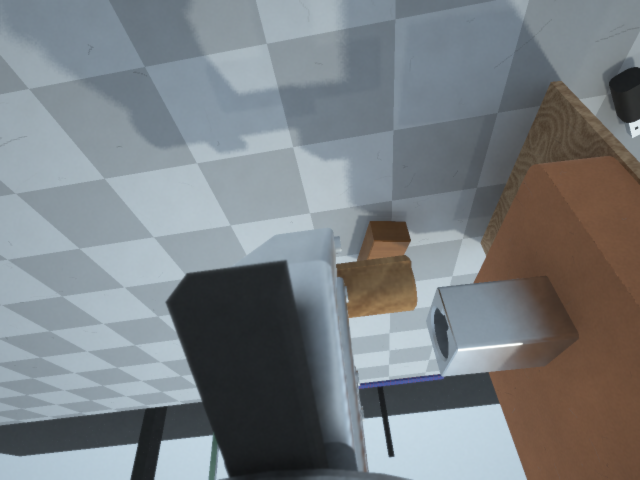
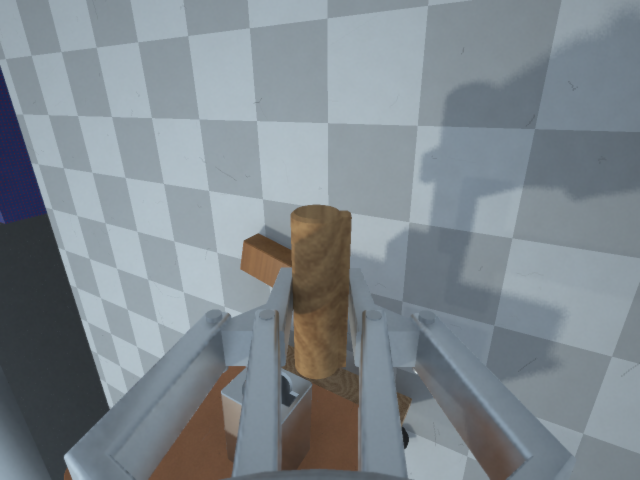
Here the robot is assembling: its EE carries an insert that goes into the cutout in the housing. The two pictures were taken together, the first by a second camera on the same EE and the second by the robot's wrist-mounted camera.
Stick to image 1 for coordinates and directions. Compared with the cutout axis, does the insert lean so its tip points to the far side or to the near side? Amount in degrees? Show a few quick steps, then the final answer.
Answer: If it were straight, the insert would be seen about 78° from end-on
It's seen about 80° from end-on
Its rear end leans 80 - 78 = 2° to the far side, so its tip points to the near side
Answer: Near side, 2 degrees
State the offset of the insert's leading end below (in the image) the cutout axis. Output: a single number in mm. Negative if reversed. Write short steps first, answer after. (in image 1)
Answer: Tip at (412, 285), cutout at (439, 333)
Gap along the axis ≈ 8.9 mm
Pushed straight in, it lands at (436, 283)
Its miss has a component of 50.2 px toward the top of the picture
Scale that way ≈ 2.83 px/mm
Offset = 50.2 / 2.83 = 17.7 mm
Answer: -17.7
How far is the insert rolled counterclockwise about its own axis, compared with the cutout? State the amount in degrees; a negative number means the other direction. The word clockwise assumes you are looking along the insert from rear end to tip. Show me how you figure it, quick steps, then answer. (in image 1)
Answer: Across its tip, its midline runs from (410, 263) to (413, 306)
Matched to the cutout, that would run from (414, 272) to (410, 297)
So it's rolled about 29° counterclockwise
Answer: 29
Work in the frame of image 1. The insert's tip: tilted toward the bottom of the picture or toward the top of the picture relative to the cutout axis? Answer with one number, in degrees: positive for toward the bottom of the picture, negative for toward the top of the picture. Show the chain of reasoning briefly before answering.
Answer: Tip at (412, 285)
20 mm back along its center line: (356, 292)
If it were straight, that would be at (356, 291)
The difference has a component of 0.8 px toward the bottom of the picture
At about 2.8 px/mm, that's 0.8 / 2.8 = 0.3 mm
Its rear end leans asin(0.3 / 20) = 1° that way, so its tip points toward the top of the picture
Answer: -1
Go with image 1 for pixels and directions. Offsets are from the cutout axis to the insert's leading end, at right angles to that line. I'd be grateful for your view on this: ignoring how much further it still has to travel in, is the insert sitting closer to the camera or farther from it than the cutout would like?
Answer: closer
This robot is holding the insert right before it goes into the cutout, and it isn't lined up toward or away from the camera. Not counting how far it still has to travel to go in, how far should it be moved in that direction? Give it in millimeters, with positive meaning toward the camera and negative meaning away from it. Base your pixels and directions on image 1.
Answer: -8.3 mm
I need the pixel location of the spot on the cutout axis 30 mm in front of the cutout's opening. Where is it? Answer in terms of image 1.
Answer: (358, 341)
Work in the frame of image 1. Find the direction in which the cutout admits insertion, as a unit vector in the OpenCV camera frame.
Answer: [0.99, -0.11, -0.03]
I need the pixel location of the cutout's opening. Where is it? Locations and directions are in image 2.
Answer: (267, 387)
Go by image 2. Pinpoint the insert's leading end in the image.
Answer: (316, 365)
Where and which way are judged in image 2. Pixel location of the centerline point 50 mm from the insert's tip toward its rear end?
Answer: (316, 250)
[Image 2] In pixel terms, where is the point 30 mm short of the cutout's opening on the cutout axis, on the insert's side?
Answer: (265, 325)
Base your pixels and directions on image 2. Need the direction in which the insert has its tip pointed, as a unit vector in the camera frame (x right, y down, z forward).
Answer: [0.00, 0.92, 0.39]
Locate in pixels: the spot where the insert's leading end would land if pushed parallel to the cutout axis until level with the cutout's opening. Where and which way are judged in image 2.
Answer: (315, 382)
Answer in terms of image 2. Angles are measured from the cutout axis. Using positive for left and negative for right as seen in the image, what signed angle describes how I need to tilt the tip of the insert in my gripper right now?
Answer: 2°
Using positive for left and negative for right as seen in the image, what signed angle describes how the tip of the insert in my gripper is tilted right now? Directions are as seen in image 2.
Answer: -2°
